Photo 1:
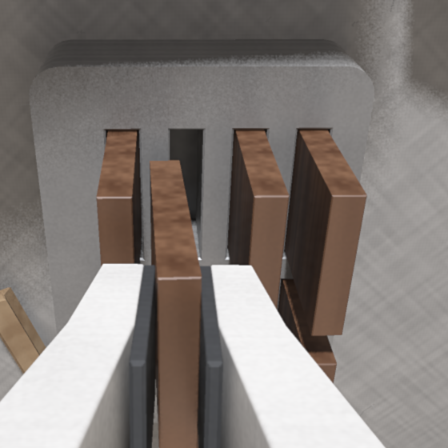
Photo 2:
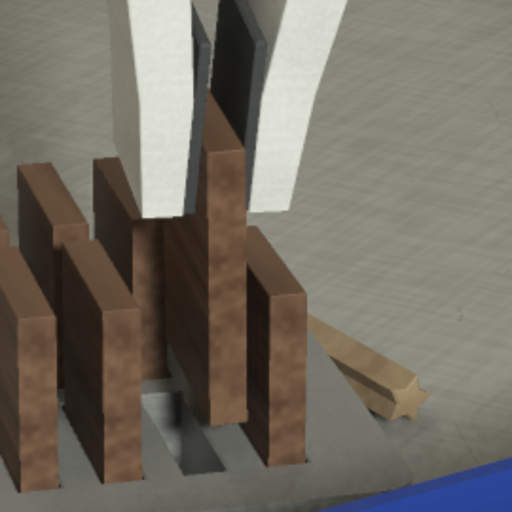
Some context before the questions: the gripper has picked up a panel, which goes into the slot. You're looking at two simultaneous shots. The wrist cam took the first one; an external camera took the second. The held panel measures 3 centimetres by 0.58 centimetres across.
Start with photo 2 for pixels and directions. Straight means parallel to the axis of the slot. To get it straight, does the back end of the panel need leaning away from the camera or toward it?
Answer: Away from the camera
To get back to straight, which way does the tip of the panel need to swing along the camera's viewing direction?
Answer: Toward the camera
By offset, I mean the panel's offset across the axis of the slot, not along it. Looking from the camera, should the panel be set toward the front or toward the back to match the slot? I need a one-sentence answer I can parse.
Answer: It should be set toward the front.
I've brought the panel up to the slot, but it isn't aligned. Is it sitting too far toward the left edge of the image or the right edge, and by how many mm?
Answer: The right edge, 4 mm
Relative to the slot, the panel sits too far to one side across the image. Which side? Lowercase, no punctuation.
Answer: right
